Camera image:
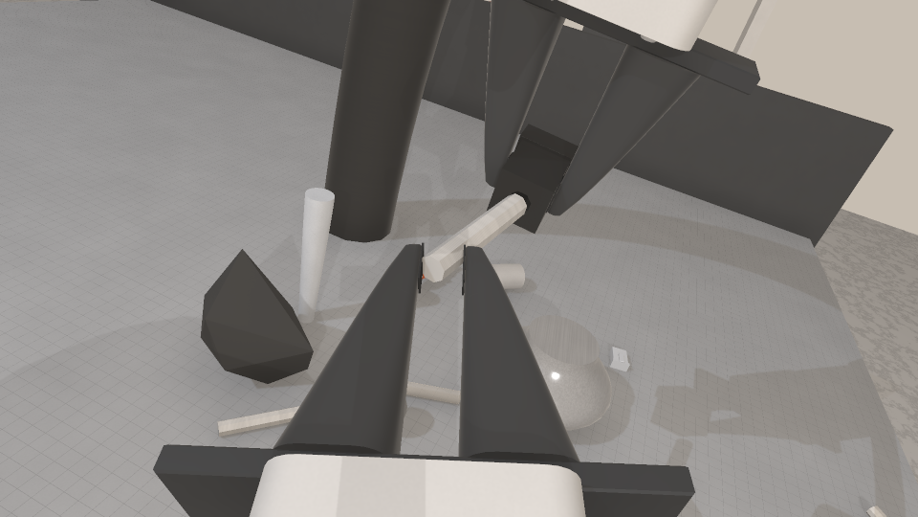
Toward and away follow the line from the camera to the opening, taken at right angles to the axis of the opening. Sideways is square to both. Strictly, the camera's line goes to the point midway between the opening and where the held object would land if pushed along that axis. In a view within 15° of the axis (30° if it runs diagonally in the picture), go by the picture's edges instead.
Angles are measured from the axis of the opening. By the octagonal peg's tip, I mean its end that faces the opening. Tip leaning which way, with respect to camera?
Away from the camera.
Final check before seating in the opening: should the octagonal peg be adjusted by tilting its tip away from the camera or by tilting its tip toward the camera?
It should be adjusted by tilting its tip 5° toward the camera.
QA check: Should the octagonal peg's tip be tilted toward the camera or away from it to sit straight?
The tip should be tilted 5° toward the camera.
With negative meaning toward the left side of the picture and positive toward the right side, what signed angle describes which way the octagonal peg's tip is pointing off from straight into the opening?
+12°
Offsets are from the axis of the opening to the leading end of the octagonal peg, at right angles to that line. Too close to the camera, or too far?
Too close.
